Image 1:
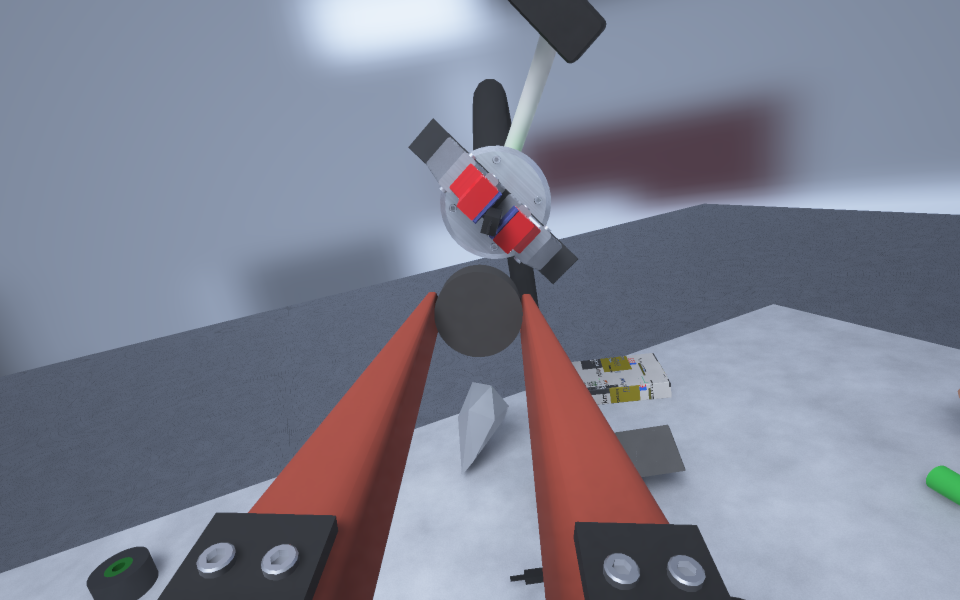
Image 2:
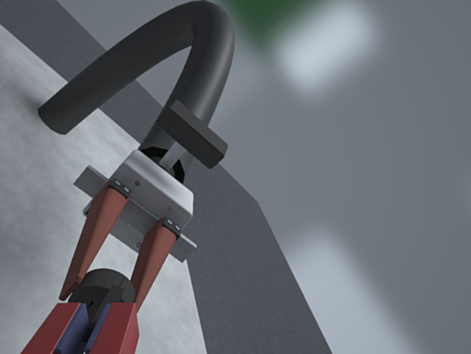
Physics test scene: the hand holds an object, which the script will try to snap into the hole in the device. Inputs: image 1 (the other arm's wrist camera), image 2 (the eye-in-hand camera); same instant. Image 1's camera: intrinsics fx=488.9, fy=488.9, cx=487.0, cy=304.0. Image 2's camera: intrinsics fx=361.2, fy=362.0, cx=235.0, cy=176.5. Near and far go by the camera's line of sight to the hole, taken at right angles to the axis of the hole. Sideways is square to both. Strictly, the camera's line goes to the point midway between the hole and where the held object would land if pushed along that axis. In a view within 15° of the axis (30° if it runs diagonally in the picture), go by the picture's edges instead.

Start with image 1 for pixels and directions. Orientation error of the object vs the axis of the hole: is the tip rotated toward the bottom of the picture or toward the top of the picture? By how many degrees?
Down, 3°

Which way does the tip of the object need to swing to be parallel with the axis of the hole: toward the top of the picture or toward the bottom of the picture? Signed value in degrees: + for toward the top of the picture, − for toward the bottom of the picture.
3

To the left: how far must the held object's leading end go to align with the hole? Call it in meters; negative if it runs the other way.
-0.0023

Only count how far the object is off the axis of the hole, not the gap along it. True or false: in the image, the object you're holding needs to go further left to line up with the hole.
False

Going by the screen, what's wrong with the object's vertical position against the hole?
It's high

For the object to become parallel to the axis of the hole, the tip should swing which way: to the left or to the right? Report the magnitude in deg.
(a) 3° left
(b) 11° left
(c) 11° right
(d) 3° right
d

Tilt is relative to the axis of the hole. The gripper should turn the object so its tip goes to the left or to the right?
So the tip goes to the right.

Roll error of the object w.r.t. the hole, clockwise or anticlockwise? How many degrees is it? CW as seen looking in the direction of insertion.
Anticlockwise, 14°
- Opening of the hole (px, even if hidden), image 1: [494, 295]
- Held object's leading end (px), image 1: [487, 229]
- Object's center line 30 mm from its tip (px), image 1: [493, 218]
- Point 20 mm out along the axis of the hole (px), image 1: [494, 284]
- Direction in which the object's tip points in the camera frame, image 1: [-0.08, 0.30, -0.95]
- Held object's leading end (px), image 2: [122, 280]
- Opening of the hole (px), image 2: [90, 304]
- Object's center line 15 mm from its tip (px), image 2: [111, 300]
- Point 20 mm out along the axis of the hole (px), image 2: [72, 337]
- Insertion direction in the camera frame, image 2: [0.00, -0.37, 0.93]
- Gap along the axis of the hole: 0.0019 m
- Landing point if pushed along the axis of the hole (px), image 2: [123, 277]
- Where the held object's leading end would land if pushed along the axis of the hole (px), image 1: [487, 230]
